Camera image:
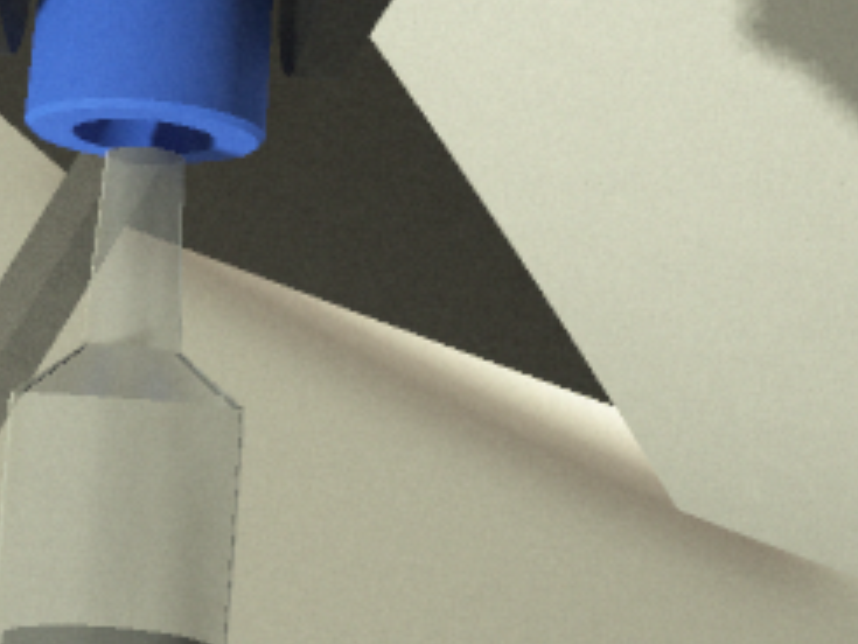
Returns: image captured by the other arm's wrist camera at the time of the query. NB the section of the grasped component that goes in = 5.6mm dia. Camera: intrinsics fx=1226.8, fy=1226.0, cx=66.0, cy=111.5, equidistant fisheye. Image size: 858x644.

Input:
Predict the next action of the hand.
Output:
It's lined up and straight, so push it straight in.
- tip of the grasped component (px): [144, 156]
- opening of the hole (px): [144, 137]
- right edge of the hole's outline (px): [217, 143]
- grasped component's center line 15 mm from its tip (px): [126, 414]
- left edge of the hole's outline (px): [71, 131]
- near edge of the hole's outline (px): [145, 119]
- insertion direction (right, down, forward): [0.10, -0.97, 0.24]
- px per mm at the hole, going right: 17.3
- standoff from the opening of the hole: 0.9 mm
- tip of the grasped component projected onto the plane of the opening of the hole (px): [146, 140]
